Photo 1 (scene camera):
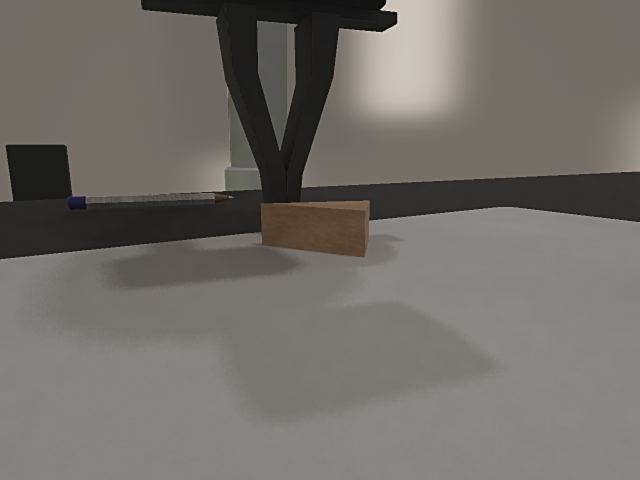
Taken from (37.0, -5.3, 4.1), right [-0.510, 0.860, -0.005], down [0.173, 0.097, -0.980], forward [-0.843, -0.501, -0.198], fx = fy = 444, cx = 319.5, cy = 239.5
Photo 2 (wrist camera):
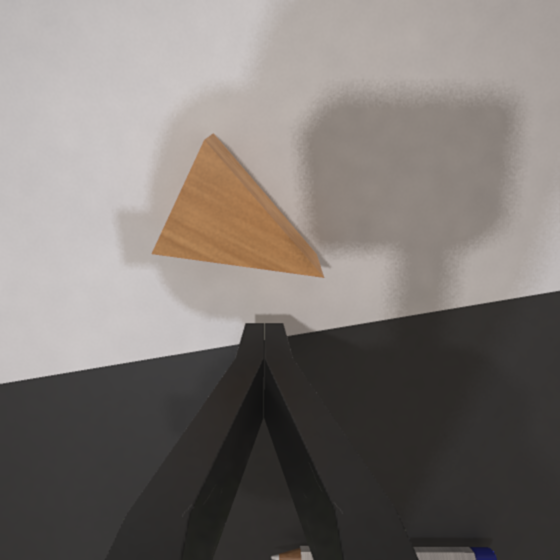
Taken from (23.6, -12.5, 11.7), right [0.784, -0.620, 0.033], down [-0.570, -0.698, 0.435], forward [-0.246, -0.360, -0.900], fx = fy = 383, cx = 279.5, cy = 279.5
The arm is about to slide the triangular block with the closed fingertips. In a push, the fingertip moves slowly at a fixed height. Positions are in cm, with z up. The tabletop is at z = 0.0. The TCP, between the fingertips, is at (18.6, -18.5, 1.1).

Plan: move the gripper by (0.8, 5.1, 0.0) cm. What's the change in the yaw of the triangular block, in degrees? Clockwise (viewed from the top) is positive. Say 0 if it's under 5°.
28

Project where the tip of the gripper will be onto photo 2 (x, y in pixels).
(171, 225)
